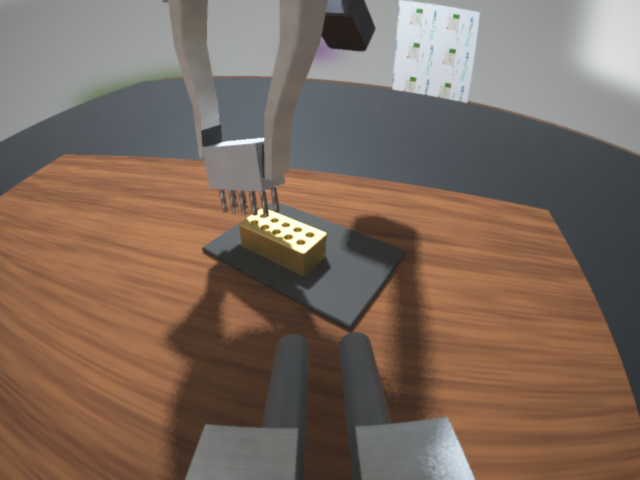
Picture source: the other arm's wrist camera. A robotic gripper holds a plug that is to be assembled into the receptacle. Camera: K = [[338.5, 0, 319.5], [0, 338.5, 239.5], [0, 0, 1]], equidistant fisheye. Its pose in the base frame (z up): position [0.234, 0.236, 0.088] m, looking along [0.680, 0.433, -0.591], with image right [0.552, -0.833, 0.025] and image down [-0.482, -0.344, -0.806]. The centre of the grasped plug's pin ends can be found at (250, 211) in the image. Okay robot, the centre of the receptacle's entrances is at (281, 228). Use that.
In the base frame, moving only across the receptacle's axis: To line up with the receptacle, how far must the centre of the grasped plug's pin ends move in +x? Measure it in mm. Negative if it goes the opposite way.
6
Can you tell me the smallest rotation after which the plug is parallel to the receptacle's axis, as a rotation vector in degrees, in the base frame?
[14, -7, 0]
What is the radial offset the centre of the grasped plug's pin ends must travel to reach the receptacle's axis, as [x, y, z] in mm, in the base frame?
[6.3, -16.3, 0.0]
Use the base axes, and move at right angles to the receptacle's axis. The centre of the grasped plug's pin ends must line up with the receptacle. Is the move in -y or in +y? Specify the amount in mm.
-y, 16 mm
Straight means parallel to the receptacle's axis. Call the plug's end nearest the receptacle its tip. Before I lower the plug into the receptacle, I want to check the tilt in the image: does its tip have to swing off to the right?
No
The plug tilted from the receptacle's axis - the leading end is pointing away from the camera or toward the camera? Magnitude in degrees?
Toward, 15°
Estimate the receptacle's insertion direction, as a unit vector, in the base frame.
[0.00, 0.00, -1.00]
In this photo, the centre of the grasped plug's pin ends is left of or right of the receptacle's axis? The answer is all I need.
Left
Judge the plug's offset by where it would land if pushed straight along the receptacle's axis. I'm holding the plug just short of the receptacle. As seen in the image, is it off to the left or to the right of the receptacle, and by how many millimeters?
To the left, 16 mm
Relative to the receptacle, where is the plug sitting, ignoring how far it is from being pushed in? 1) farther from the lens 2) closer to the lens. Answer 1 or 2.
1
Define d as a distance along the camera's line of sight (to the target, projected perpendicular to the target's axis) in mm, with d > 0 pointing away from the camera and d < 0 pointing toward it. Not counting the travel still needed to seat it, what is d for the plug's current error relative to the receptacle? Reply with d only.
7
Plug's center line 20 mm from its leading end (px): (243, 175)
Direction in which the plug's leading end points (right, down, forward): [0.11, 0.92, 0.38]
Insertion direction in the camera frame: [-0.03, 0.81, 0.59]
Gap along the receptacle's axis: 8 mm
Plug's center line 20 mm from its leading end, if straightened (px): (246, 177)
